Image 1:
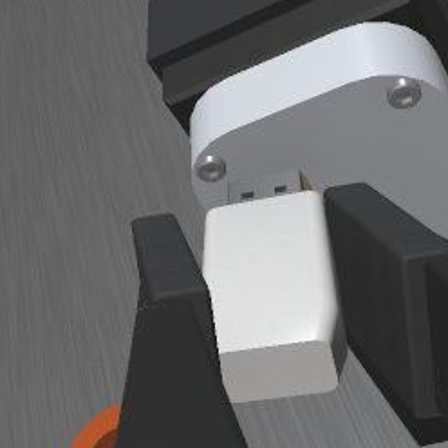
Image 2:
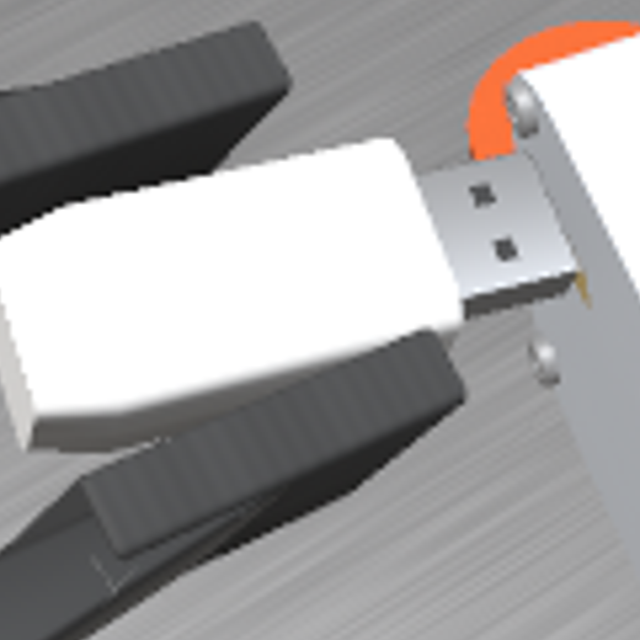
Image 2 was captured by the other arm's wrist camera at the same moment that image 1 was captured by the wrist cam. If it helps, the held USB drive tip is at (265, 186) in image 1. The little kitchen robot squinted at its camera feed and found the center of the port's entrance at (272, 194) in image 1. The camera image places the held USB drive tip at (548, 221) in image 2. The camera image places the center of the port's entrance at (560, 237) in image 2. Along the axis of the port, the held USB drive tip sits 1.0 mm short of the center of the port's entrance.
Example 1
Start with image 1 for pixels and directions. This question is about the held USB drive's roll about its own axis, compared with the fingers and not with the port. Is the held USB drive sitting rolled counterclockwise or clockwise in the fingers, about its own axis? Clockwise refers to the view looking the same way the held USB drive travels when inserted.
Counterclockwise
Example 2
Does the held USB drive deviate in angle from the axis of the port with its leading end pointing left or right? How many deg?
1° right
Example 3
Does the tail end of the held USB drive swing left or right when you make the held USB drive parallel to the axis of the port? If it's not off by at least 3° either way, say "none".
none
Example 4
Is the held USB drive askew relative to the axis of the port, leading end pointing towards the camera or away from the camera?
Away
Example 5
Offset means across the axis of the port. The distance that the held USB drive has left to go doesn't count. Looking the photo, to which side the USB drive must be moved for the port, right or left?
Right
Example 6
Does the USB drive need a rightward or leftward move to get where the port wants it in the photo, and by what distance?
Rightward, 0.9 mm
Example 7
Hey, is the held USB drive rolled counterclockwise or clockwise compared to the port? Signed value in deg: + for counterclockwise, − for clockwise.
-14
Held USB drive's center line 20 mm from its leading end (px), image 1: (268, 253)
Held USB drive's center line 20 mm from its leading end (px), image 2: (328, 272)
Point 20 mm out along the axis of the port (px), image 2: (337, 313)
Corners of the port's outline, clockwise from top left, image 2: (532, 164), (586, 275), (589, 312), (535, 202)
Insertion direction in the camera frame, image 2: [0.93, -0.29, 0.24]
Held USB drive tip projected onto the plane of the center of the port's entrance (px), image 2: (559, 217)
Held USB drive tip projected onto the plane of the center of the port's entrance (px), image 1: (265, 182)
